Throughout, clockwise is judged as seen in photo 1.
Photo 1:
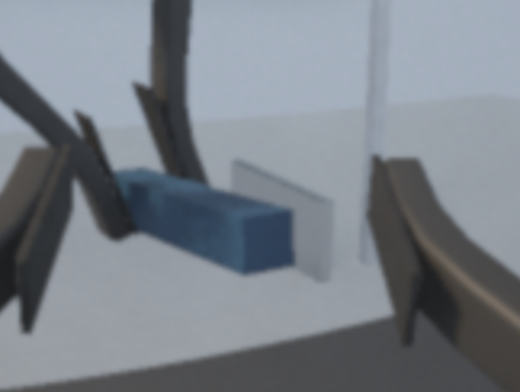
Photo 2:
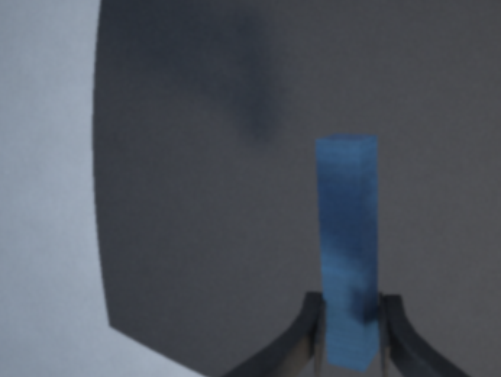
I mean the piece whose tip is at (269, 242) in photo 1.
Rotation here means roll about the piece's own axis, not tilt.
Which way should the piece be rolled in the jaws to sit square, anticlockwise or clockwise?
anticlockwise
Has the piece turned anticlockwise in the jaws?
no
